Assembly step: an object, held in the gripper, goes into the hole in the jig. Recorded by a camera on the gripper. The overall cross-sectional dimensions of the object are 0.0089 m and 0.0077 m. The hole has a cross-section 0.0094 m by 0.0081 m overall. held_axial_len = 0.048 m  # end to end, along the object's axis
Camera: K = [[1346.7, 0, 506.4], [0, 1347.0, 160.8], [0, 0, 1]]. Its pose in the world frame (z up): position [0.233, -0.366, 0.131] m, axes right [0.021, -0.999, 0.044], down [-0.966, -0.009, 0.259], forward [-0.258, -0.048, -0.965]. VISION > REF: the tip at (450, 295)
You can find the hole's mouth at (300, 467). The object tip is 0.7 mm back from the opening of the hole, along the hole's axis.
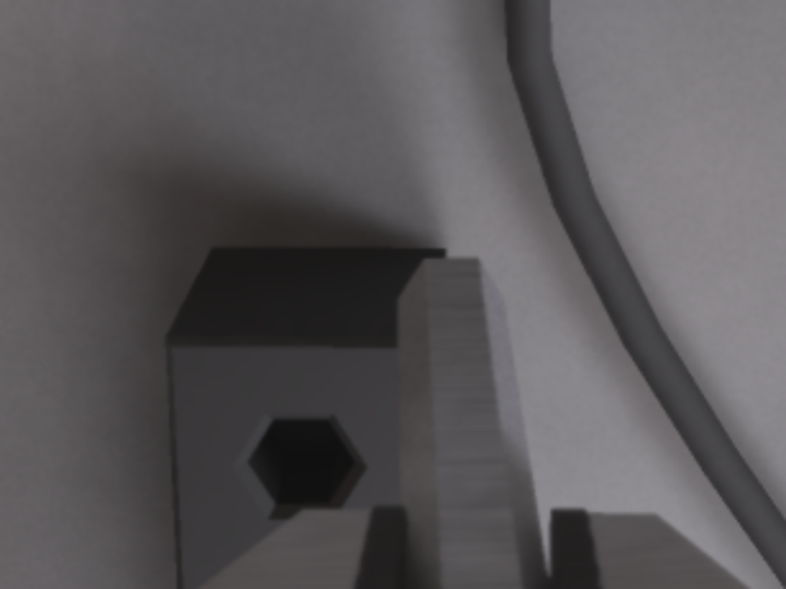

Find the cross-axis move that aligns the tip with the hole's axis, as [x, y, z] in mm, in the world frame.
[-16.2, 12.9, 0.0]
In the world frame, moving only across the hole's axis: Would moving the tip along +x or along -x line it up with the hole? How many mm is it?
-x, 16.2 mm
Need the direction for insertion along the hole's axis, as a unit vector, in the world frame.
[0.00, 0.00, -1.00]
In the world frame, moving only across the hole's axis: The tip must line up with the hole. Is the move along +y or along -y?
+y
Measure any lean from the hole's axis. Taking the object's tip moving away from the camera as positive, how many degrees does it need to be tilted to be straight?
8°
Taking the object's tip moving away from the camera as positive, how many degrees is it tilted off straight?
-8°
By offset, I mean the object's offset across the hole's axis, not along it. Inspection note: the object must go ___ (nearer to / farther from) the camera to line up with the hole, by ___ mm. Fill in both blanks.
Farther from, 17.6 mm
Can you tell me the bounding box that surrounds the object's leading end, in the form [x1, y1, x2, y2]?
[407, 260, 493, 330]
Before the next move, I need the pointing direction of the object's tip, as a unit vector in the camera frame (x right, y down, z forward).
[-0.08, -0.40, 0.91]
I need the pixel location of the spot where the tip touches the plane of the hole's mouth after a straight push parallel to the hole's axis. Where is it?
(450, 292)
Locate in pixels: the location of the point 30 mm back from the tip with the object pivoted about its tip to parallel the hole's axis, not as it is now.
(452, 467)
